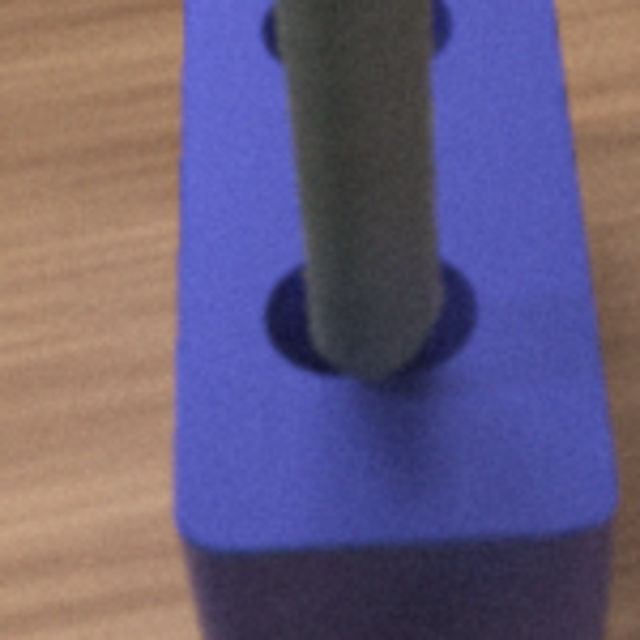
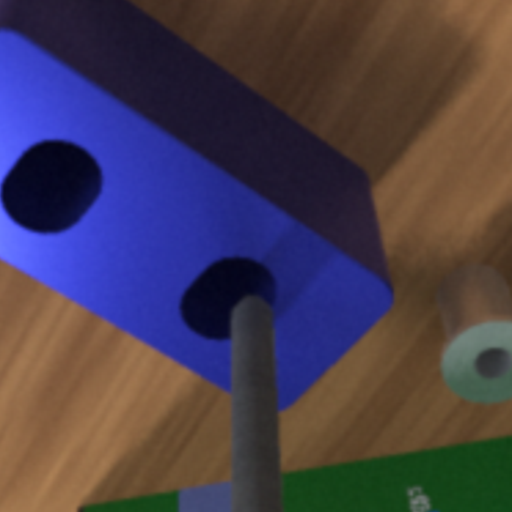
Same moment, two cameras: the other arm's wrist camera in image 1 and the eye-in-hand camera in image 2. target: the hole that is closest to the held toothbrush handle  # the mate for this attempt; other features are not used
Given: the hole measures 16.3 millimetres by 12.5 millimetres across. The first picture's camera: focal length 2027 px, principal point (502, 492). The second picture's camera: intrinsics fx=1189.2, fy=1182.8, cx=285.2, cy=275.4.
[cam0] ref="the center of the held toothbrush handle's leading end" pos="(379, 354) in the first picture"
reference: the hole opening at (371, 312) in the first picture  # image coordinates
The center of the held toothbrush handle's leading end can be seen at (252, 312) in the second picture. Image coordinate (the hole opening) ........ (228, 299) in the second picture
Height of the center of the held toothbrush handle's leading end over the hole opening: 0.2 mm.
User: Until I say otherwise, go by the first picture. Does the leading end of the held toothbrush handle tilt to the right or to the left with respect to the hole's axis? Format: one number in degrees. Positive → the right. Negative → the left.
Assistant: 0
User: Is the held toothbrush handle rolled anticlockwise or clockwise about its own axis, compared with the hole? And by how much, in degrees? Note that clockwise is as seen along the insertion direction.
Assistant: anticlockwise, 37 degrees
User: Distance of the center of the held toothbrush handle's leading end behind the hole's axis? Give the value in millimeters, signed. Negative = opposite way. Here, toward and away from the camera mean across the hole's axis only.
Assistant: -4
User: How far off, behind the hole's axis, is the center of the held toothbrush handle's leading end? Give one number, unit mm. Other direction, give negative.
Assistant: -4
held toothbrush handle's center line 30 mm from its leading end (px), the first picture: (357, 45)
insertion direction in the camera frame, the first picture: [0.00, 0.58, 0.82]
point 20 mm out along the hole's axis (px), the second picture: (228, 381)
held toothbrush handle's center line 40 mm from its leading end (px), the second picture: (256, 493)
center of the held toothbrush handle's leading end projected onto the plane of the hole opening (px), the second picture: (252, 311)
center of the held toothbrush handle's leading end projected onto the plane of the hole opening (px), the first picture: (380, 355)
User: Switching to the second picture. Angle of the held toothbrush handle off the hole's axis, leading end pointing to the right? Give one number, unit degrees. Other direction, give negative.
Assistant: 0
